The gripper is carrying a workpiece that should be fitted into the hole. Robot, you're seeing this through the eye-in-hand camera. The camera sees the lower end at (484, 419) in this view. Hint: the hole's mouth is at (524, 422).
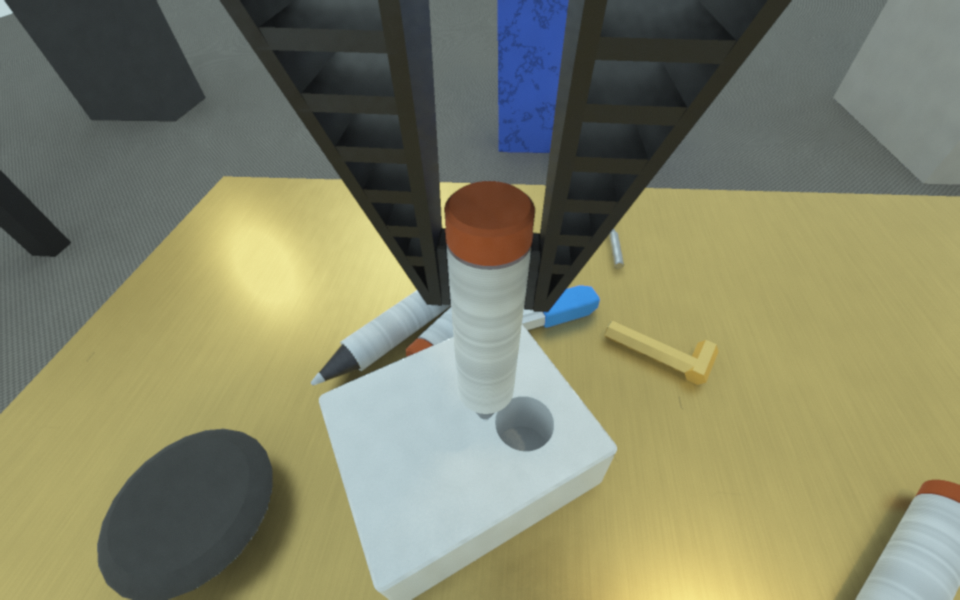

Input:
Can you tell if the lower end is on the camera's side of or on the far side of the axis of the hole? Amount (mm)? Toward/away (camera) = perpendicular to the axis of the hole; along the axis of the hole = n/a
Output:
Camera's side, 4.0 mm

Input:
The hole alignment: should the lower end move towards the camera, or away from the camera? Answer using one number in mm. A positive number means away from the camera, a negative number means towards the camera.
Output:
4.0

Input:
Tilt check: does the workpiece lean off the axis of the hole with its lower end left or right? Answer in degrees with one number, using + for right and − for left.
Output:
-2

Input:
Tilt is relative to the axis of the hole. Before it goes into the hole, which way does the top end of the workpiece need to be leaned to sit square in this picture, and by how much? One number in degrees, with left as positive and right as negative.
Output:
2°

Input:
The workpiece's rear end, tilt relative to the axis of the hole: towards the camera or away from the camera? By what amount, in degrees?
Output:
0 degrees

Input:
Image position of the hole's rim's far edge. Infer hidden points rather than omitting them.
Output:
(523, 396)

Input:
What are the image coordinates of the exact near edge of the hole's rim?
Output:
(525, 451)

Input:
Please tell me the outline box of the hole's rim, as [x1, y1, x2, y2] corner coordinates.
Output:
[495, 396, 554, 451]

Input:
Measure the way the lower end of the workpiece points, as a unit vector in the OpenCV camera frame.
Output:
[0.00, 0.67, 0.75]

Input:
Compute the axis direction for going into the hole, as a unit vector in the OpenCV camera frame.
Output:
[0.04, 0.67, 0.74]

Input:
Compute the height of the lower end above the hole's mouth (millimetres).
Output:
9.6 mm

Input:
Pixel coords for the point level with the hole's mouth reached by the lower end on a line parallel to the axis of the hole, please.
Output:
(485, 431)

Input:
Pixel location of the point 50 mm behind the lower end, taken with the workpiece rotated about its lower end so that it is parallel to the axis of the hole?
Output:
(478, 329)

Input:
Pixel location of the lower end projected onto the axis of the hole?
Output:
(525, 410)
